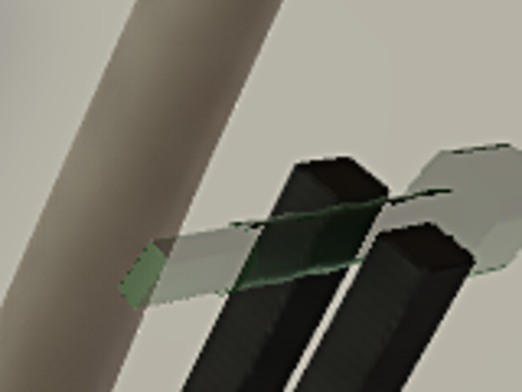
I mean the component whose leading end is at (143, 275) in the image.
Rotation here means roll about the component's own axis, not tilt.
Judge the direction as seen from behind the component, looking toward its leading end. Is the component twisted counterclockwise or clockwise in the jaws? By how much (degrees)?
Counterclockwise, 10 degrees
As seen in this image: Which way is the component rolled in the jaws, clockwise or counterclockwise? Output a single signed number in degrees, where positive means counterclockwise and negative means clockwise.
-10
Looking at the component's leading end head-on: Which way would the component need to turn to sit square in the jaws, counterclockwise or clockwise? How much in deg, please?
Counterclockwise, 10 degrees
